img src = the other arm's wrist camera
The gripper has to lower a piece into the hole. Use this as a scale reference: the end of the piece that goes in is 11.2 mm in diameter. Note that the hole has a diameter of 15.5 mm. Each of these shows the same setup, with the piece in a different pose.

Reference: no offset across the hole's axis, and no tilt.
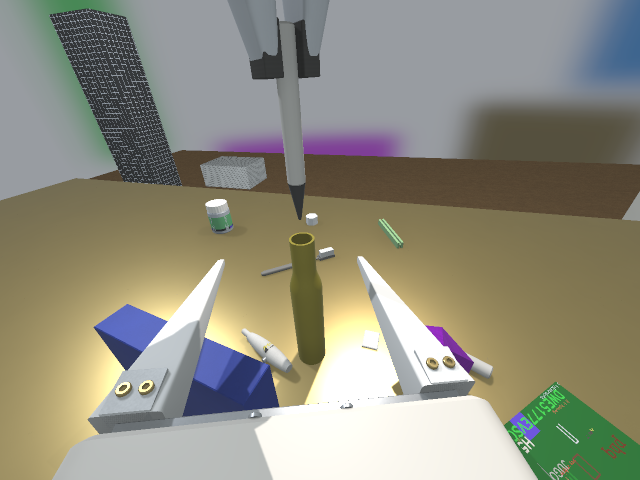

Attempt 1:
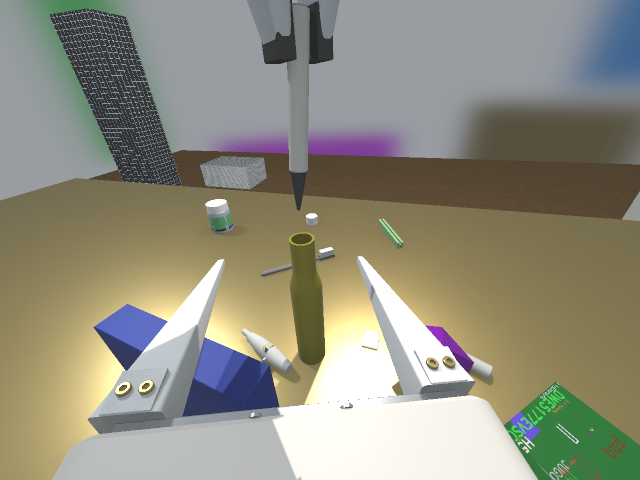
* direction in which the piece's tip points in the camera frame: [-0.04, 0.89, 0.45]
